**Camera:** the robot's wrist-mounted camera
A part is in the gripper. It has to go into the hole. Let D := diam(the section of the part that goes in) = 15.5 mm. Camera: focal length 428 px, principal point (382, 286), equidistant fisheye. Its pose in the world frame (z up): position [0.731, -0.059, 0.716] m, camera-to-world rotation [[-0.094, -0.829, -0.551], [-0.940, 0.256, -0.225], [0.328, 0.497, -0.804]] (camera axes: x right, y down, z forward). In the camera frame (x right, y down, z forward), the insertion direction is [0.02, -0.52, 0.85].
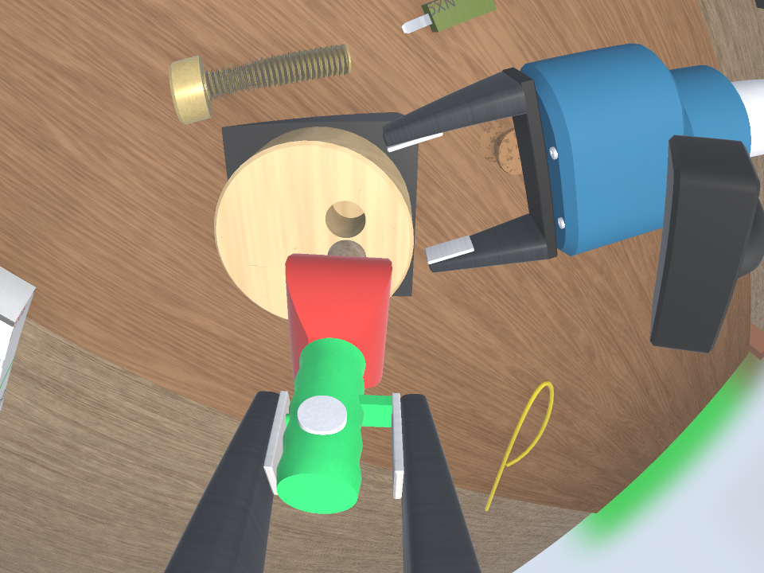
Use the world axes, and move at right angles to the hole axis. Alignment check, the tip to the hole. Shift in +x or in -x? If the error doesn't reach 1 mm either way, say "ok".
+x

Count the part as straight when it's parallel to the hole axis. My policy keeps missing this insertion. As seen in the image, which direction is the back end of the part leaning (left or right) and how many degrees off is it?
Right, 1.7 degrees

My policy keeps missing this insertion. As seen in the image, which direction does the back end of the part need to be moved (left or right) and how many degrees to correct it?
Left, 1.7 degrees

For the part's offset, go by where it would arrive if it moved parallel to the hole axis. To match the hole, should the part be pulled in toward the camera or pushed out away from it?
Pulled in

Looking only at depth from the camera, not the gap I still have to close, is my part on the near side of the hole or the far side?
It's on the far side.

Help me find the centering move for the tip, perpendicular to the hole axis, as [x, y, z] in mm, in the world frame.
[8.0, 1.3, -0.8]

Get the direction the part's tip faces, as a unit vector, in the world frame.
[-0.03, -0.32, -0.95]

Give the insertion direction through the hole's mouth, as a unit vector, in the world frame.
[-0.04, -0.35, -0.94]

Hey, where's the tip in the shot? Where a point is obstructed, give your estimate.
(346, 256)

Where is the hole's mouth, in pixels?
(345, 219)

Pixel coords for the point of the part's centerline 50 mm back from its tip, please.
(336, 333)

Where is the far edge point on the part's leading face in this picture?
(343, 271)

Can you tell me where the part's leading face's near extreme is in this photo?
(350, 240)

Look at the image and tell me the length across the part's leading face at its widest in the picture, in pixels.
36 px

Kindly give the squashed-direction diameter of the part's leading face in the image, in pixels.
32 px

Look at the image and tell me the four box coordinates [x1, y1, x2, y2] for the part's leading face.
[328, 239, 365, 272]

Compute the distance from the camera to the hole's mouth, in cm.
18.6 cm

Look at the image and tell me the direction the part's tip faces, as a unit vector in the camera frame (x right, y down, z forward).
[-0.01, -0.53, 0.85]

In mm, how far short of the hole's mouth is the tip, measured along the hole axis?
19.4 mm

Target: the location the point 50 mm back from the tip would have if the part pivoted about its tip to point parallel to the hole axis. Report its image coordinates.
(331, 333)

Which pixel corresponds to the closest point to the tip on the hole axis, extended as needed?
(340, 238)

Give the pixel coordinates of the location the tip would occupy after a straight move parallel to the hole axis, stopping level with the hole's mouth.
(351, 236)
